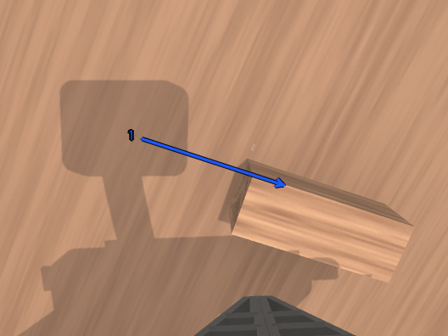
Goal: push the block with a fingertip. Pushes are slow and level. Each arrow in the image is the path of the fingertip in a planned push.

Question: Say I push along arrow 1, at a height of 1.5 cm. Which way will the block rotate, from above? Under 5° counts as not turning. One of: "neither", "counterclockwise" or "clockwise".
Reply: clockwise
